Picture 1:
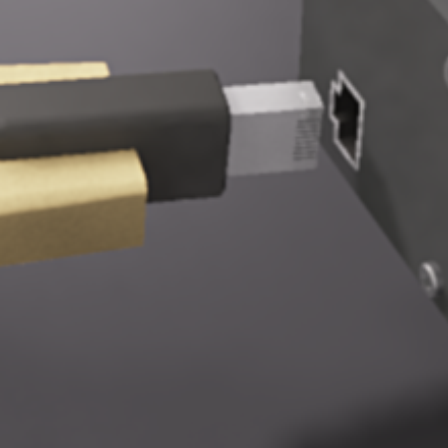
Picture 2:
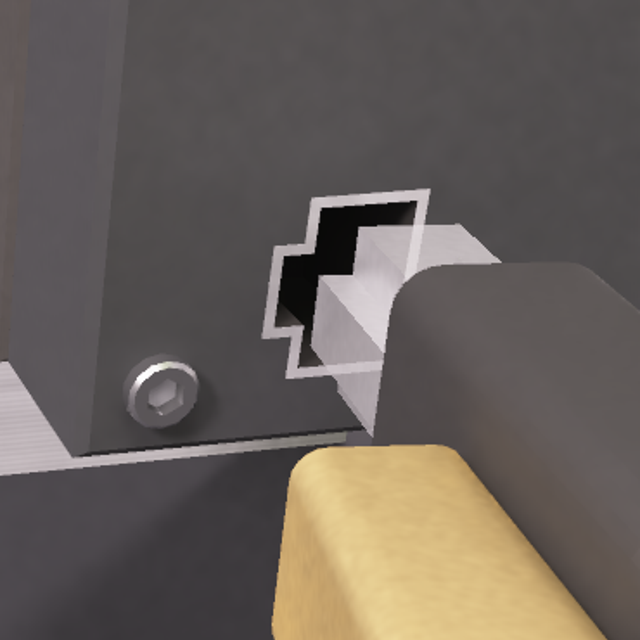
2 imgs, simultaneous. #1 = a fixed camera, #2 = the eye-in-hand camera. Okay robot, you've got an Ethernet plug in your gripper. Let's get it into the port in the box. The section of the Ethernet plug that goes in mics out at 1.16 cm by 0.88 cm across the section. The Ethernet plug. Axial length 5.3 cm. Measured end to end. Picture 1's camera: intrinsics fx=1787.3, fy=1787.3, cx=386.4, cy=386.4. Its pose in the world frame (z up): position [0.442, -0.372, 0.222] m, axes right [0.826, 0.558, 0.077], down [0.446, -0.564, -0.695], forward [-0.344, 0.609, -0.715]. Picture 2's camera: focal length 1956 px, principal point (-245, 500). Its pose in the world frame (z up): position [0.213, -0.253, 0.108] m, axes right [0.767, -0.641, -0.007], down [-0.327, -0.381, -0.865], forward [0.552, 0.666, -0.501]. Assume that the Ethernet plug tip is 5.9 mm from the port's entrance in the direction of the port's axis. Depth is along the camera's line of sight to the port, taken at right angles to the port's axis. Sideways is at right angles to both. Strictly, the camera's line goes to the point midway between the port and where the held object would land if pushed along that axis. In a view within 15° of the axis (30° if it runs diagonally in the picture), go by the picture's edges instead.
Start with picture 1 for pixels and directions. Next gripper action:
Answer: Tilt the Ethernet plug's rear end 8° toward the bottom of the picture and 4° nearer to the camera, pivoting on its tip. Move the Ethernet plug 0.8 mm toward the bottom of the picture and 0.6 mm further from the camera. Then slide it straight in.

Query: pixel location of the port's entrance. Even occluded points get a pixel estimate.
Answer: (348, 121)

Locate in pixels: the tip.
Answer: (314, 125)

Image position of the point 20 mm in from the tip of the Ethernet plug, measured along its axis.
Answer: (186, 135)

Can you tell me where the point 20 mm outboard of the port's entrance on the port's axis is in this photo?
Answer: (229, 150)

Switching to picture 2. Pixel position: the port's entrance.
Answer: (356, 285)

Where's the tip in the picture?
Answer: (396, 308)

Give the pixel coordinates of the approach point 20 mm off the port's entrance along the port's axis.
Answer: (502, 417)

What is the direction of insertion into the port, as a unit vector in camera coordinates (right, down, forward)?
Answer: [-0.18, -0.49, 0.85]

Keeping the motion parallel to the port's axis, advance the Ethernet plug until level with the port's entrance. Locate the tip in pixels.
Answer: (357, 273)

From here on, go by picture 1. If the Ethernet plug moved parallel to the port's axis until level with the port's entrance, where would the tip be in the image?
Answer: (349, 116)
